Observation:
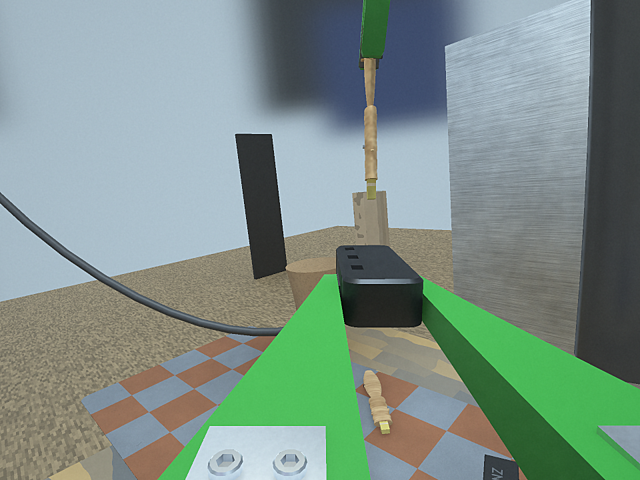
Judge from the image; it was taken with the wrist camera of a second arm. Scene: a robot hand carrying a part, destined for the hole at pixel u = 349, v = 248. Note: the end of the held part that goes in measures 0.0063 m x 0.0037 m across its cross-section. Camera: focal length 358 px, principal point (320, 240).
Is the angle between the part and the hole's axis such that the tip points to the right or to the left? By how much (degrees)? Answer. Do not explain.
right, 1°

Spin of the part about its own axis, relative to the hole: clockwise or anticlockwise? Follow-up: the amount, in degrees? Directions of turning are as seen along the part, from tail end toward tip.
Hard to tell from this view: probably between 31° clockwise and 4° anticlockwise. I'd look again from closer, or from another side.

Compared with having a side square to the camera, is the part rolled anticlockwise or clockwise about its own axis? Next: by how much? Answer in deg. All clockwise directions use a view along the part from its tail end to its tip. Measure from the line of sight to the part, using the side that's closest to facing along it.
Hard to tell from this view: somewhere between 14° clockwise and 21° anticlockwise. I'd look again from closer, or from another side.

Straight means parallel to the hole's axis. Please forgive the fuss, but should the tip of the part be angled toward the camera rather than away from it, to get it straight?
No

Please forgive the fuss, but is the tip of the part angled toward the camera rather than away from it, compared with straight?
Yes

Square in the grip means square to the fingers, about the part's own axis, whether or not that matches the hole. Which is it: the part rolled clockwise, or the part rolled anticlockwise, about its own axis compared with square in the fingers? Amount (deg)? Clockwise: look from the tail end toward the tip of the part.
Can't tell exactly from this view: somewhere between 30° clockwise and 5° anticlockwise. A closer look or another angle would help.
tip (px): (371, 199)
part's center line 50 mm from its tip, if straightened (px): (373, 84)
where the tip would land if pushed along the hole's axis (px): (370, 248)
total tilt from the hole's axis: 6°
